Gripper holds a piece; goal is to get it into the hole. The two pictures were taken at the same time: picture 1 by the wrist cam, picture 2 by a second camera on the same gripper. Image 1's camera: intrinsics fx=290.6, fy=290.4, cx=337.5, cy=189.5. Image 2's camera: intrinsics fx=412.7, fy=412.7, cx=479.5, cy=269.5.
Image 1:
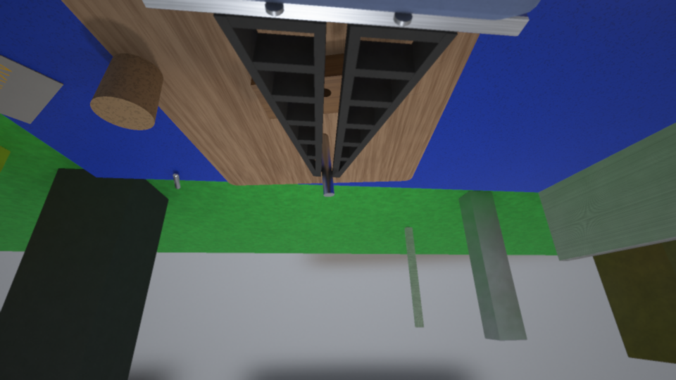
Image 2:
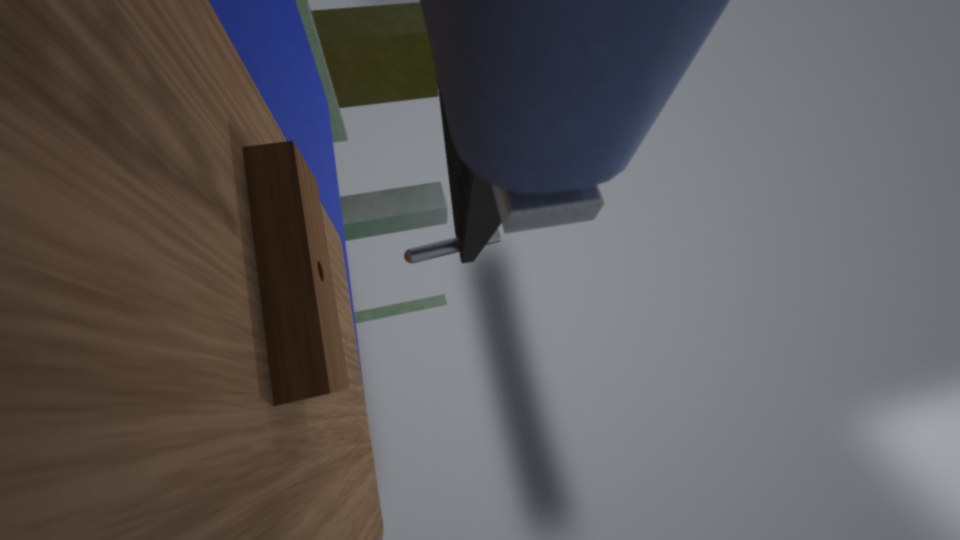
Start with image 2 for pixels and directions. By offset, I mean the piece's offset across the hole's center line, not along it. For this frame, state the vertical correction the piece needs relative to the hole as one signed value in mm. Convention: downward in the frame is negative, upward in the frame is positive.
+0.8 mm

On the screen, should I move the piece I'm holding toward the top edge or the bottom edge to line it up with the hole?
top

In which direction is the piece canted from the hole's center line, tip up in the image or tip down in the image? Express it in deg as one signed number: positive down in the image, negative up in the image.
4

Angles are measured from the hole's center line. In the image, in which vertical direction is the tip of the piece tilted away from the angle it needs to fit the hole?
Down

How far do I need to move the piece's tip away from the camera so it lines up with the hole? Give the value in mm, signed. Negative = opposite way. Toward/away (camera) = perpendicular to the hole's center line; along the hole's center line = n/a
0.5

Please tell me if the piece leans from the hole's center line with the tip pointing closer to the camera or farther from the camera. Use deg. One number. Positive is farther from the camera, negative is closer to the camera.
-4

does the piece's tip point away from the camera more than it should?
no
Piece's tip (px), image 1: [323, 134]
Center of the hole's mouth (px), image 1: [325, 92]
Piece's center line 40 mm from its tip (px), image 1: [328, 190]
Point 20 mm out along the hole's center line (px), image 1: [324, 116]
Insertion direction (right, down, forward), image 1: [-0.01, -0.92, 0.39]
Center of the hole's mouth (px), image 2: [320, 271]
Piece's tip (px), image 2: [404, 257]
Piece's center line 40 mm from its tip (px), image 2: [491, 236]
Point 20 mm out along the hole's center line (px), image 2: [369, 262]
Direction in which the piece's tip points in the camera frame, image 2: [-0.94, 0.25, -0.23]
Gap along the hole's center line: 34.4 mm
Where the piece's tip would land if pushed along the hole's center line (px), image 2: [320, 273]
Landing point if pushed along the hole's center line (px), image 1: [323, 92]
